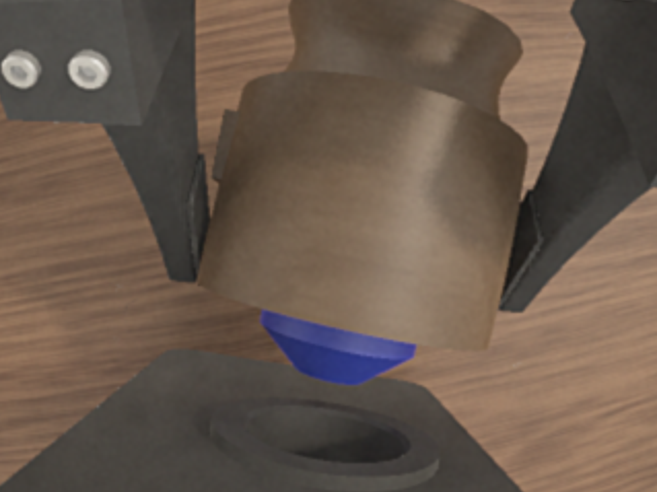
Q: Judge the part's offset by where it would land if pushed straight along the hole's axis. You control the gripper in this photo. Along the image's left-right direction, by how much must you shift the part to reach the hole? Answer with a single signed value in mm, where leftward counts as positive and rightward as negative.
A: -1.5 mm

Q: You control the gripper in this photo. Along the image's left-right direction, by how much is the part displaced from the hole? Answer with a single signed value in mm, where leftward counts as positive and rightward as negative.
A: +1.5 mm

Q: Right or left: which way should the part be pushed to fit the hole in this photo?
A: It should be pushed to the right.

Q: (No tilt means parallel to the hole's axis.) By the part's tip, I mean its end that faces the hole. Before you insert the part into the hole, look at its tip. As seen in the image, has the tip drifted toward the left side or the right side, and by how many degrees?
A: The left side, 4 degrees

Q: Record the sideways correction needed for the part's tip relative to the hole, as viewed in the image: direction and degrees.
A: Right, 4°

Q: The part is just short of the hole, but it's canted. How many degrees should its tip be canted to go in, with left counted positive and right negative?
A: -4°

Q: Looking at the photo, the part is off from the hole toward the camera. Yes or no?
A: No

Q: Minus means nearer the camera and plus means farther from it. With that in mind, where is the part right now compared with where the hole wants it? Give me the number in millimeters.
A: +3.6 mm
